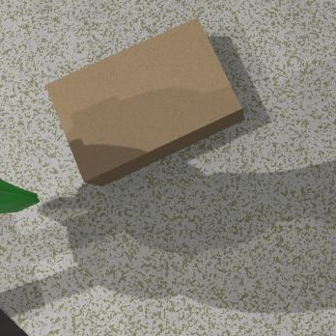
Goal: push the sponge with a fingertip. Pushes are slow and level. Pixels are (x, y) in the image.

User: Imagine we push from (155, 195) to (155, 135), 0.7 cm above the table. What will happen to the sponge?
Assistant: It slides along with almost no turn.
